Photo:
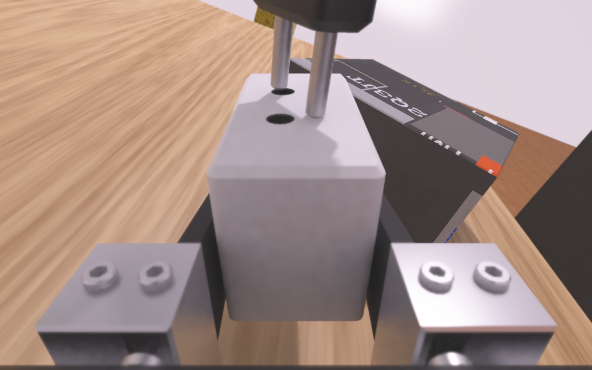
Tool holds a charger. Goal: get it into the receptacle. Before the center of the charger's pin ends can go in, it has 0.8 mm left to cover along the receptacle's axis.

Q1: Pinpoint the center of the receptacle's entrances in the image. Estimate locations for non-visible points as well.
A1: [281, 103]
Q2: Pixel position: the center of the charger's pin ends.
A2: [295, 100]
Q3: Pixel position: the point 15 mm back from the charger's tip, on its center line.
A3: [302, 32]
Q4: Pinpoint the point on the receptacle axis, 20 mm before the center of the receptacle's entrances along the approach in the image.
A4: [279, 10]
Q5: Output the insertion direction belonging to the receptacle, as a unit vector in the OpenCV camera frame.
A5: [0.00, 0.85, 0.53]
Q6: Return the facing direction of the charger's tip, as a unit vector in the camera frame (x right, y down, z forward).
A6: [-0.11, 0.84, 0.53]
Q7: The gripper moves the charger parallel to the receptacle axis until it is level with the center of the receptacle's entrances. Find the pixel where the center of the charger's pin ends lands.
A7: [295, 103]
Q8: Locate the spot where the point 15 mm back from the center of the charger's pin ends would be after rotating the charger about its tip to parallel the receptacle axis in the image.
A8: [295, 31]
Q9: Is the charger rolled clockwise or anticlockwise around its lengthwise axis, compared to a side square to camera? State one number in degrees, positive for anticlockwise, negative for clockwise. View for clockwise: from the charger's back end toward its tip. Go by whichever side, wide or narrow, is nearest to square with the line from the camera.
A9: 29
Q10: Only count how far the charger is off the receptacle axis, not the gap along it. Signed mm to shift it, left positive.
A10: 3.2 mm
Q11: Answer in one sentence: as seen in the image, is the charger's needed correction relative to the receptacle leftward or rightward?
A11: Its needed correction is leftward.
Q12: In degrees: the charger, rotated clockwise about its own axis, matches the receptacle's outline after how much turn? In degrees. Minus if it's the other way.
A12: 27
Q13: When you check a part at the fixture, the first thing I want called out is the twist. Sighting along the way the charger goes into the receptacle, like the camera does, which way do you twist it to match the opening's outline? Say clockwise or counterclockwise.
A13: clockwise
